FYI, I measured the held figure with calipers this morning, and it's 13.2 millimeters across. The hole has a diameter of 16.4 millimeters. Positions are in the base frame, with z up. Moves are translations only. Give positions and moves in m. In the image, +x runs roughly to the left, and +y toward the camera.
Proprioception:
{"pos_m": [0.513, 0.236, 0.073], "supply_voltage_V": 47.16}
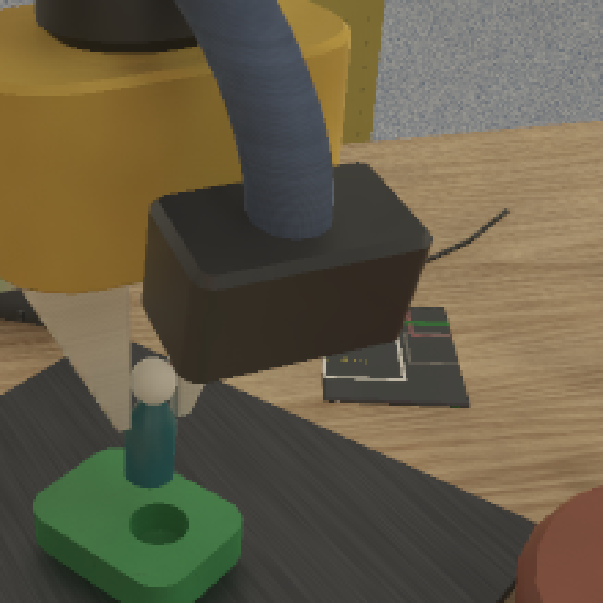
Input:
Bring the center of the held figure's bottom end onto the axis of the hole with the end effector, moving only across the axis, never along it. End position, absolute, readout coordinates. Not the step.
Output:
[0.511, 0.242, 0.073]
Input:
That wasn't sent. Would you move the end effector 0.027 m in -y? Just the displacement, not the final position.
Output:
[0.000, -0.027, 0.000]
